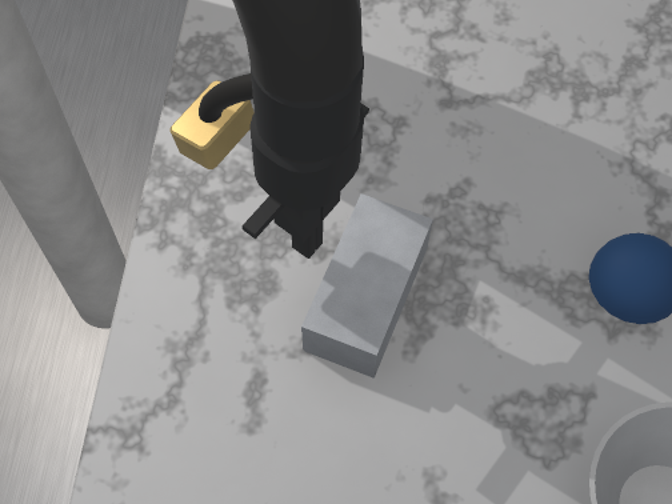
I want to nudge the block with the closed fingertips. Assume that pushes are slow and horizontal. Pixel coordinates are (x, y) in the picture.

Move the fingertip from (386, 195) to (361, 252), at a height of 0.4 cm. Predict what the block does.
It slides, and turns counterclockwise by about 5° (seen from above).
